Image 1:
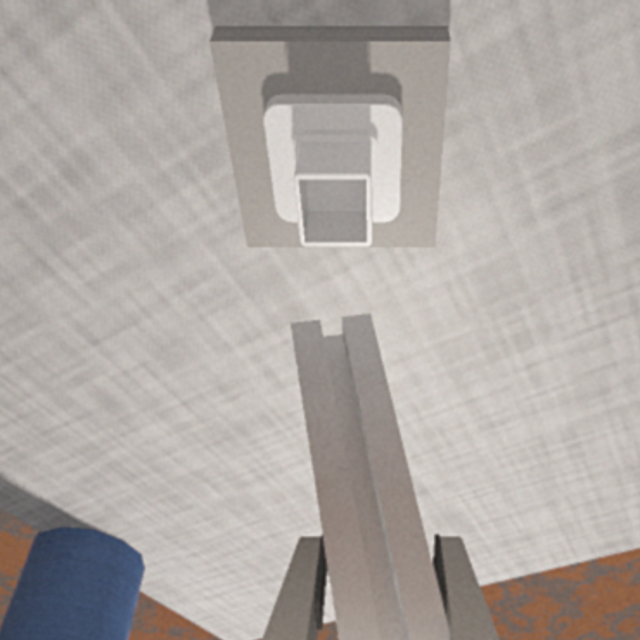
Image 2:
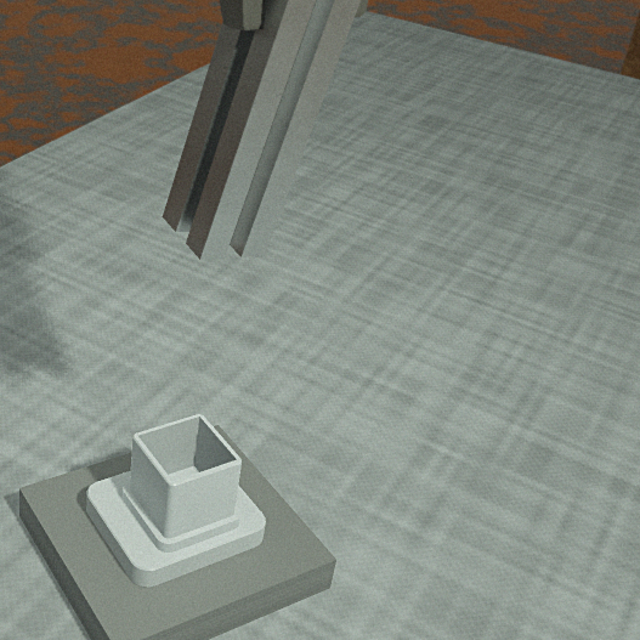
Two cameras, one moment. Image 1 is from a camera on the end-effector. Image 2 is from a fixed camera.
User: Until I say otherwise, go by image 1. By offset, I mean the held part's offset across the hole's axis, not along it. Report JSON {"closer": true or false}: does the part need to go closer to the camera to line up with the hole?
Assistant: {"closer": false}

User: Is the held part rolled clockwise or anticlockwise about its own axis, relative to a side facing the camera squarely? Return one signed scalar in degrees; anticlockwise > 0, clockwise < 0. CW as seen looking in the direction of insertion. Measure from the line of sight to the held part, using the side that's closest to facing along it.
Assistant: -5

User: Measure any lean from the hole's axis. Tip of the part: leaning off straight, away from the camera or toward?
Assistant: Toward

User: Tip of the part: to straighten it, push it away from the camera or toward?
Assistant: Away
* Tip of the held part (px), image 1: (333,347)
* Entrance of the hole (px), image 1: (334,212)
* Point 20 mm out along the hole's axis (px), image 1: (331,247)
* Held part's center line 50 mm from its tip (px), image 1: (365,511)
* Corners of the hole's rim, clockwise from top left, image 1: (298,179), (366,179), (367,242), (304,242)
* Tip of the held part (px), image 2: (213,236)
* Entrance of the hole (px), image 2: (186,447)
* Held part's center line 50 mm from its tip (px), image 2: (274,56)
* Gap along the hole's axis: 69 mm
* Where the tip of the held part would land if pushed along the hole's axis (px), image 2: (191,440)
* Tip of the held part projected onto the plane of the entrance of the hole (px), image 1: (342,206)
